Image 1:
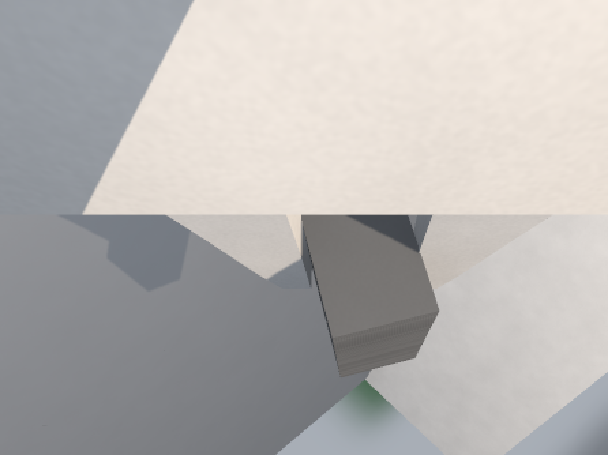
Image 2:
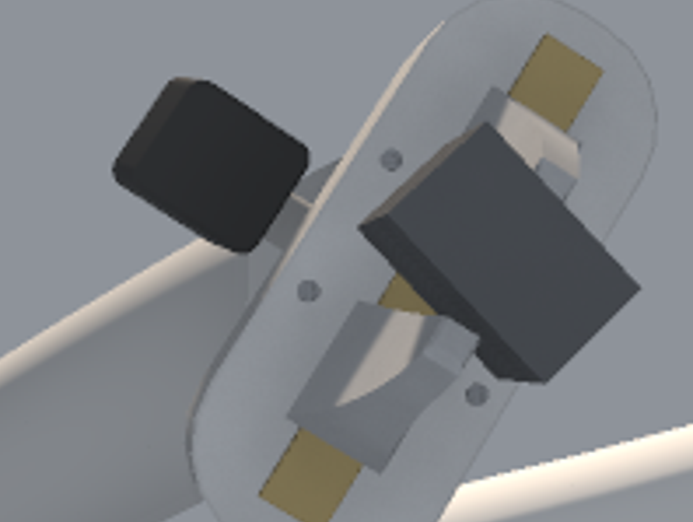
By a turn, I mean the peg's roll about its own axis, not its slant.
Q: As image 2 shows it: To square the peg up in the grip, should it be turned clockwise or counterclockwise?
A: counterclockwise
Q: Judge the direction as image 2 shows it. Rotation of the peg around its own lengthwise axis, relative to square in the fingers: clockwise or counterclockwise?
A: clockwise
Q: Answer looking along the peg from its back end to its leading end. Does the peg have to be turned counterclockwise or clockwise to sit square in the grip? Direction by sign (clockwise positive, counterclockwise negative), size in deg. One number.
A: 15
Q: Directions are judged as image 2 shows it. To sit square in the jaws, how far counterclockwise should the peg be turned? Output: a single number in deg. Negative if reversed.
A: 15
